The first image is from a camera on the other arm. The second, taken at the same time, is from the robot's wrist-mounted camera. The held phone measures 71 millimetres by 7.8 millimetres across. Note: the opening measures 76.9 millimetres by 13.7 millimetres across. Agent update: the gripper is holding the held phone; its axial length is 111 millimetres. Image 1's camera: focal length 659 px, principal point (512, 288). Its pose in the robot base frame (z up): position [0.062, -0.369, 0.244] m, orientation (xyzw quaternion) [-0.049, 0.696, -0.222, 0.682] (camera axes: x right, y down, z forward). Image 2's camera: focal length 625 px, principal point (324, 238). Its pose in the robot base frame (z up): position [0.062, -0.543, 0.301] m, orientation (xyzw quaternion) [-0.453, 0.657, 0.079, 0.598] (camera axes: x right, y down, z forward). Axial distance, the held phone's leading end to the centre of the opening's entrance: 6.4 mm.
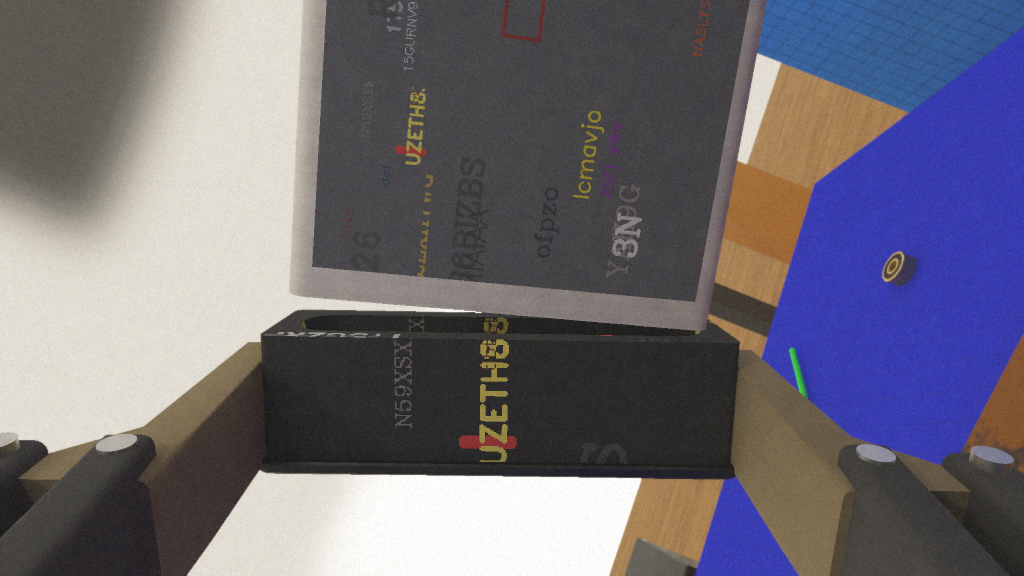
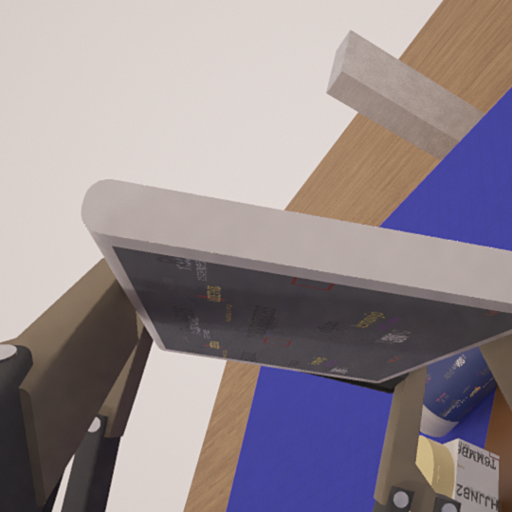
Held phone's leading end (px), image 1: (505, 308)
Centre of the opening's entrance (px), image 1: (501, 324)
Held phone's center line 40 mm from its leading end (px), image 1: (534, 64)
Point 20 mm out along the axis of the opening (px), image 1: (503, 222)
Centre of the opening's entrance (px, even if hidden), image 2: (284, 312)
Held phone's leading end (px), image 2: (274, 354)
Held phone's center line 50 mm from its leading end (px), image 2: (293, 325)
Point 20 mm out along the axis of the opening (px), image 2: (285, 294)
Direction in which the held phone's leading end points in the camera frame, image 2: [-0.16, 0.31, 0.94]
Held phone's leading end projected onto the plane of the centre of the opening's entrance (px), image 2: (274, 358)
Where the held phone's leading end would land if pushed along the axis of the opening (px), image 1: (504, 345)
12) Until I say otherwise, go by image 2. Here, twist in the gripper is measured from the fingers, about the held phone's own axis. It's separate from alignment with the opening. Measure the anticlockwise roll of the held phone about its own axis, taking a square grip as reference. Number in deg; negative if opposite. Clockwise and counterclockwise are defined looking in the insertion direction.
-7
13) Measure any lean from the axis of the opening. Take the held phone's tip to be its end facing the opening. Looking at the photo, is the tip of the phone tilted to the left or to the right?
To the left.
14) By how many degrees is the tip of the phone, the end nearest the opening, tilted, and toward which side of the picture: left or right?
5° to the left
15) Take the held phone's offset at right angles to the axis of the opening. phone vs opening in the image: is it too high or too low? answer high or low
low
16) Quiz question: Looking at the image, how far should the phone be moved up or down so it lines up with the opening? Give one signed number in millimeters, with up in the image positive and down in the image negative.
+15 mm
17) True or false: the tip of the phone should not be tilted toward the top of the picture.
True
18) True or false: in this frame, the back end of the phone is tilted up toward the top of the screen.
False
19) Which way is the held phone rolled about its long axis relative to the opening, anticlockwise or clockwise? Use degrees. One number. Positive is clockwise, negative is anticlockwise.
-6
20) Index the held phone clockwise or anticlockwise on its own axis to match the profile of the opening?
Clockwise
